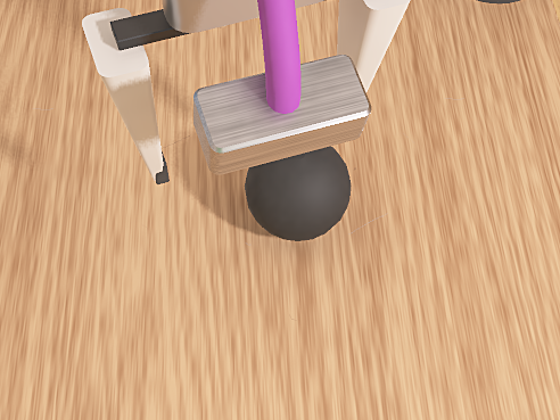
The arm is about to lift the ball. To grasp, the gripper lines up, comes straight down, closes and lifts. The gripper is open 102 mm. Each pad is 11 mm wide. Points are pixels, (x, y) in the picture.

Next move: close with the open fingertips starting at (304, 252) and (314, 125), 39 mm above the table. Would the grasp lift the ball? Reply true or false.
true
